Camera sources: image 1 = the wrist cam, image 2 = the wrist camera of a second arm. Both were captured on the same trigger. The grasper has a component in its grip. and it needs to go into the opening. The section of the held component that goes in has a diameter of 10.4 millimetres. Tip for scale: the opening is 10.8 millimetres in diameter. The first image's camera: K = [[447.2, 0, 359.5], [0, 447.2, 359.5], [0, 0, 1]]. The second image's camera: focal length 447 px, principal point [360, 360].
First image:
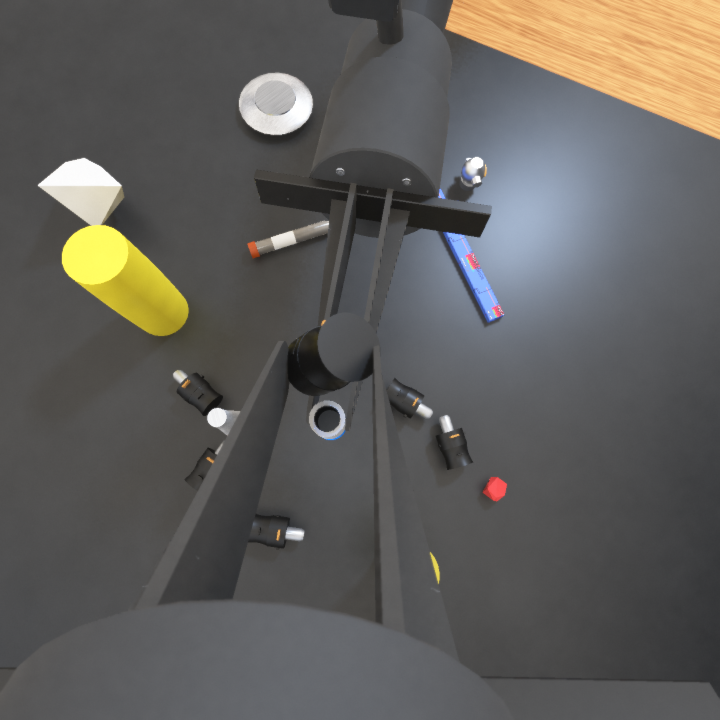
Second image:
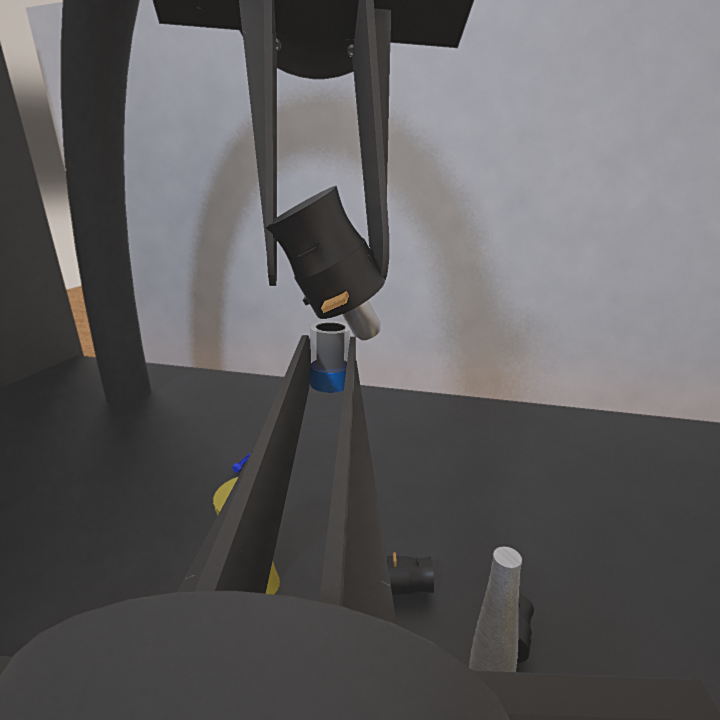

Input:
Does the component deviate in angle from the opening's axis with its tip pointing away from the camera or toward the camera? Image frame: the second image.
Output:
Away
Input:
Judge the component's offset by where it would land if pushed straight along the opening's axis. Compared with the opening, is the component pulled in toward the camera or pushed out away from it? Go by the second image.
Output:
Pulled in
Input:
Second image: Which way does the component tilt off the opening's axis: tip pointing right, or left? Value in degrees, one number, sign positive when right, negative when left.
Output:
29
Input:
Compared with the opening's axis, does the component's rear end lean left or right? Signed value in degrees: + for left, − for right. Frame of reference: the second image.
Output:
29
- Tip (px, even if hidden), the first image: [299, 372]
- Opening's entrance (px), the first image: [327, 418]
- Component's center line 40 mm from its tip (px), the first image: [341, 351]
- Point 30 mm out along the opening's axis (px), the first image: [320, 410]
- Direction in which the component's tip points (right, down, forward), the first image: [-0.49, 0.21, 0.85]
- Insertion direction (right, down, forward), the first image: [0.01, 0.23, 0.97]
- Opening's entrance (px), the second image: [330, 326]
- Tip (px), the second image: [370, 333]
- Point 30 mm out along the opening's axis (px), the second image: [331, 246]
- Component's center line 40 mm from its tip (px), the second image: [311, 226]
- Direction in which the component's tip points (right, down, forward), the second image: [0.46, 0.79, 0.41]
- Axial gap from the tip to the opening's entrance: 4 mm
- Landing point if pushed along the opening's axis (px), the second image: [370, 343]
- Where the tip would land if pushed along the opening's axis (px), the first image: [301, 373]
